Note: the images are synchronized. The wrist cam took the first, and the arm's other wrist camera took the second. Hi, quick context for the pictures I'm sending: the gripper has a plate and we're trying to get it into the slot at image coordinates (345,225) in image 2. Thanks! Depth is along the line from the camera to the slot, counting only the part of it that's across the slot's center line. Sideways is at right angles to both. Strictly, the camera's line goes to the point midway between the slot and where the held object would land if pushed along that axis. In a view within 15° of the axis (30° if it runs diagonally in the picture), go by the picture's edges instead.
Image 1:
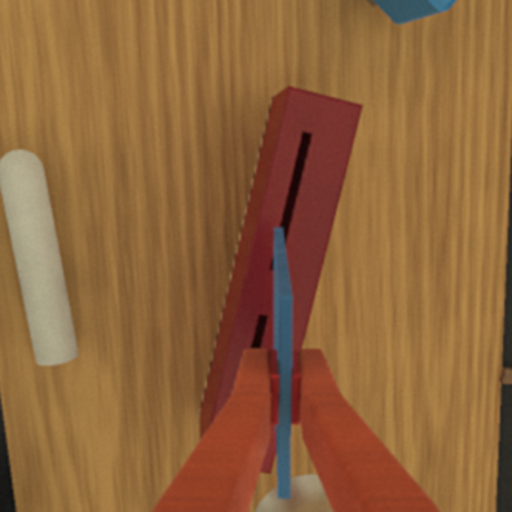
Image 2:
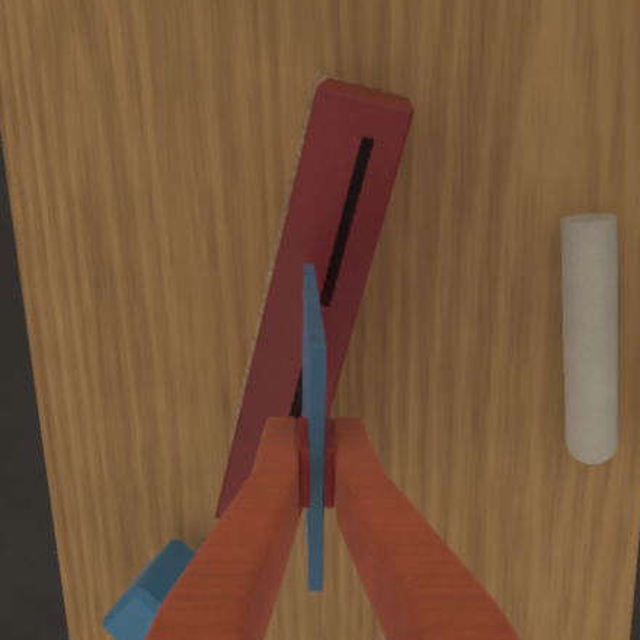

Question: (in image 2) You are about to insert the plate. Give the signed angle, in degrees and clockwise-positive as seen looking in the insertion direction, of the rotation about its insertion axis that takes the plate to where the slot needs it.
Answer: +14°
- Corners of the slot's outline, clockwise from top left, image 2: [362, 136], [374, 139], [329, 308], [317, 305]
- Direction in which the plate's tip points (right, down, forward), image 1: [0.00, -0.26, 0.97]
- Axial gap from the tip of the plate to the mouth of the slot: 13.2 mm
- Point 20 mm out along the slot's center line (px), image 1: [252, 398]
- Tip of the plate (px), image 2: [307, 350]

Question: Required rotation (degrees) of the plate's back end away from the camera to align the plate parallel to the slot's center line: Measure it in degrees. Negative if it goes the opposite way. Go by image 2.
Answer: 6

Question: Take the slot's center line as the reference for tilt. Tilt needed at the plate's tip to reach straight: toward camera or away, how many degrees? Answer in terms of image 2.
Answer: Toward, 6°

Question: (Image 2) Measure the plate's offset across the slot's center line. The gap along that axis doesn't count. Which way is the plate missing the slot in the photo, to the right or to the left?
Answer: It's missing it to the left.
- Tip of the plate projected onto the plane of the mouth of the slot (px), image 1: [273, 291]
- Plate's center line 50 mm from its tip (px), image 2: [312, 411]
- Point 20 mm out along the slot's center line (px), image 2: [342, 242]
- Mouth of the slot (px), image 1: [248, 380]
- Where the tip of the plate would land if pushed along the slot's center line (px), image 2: [311, 334]
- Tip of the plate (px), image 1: [277, 298]

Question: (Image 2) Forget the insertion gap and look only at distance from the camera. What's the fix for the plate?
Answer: Move it toward the camera.

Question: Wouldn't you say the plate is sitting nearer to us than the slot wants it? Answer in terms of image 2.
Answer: No

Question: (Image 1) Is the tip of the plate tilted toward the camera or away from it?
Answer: toward

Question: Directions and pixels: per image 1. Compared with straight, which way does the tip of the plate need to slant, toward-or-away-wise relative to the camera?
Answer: Away from the camera

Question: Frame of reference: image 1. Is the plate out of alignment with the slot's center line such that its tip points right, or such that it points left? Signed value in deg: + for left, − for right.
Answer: -7
